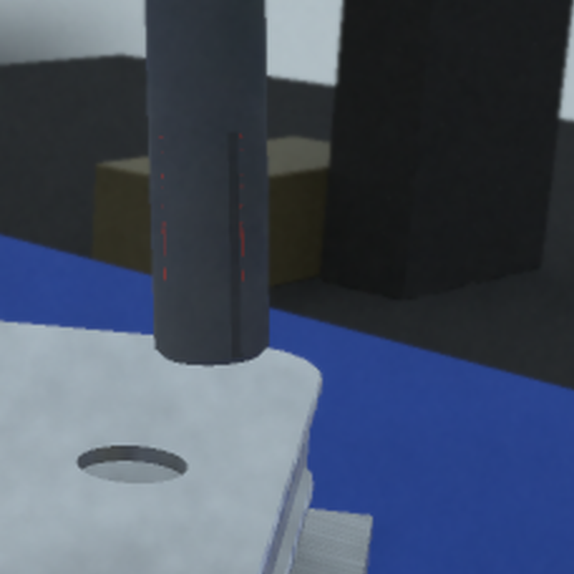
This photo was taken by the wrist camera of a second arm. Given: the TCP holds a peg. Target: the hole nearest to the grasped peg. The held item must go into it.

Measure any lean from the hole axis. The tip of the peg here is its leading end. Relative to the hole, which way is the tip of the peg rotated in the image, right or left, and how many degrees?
Right, 4 degrees
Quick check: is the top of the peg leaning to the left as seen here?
Yes.
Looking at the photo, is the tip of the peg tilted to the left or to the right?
To the right.
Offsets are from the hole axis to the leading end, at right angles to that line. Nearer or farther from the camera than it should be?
nearer
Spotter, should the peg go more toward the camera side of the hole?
No
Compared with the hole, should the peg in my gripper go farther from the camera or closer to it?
It should go farther from the camera.
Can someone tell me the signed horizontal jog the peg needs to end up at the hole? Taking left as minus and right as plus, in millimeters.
-9.1 mm
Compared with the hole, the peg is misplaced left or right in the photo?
Right
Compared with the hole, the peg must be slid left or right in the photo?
Left
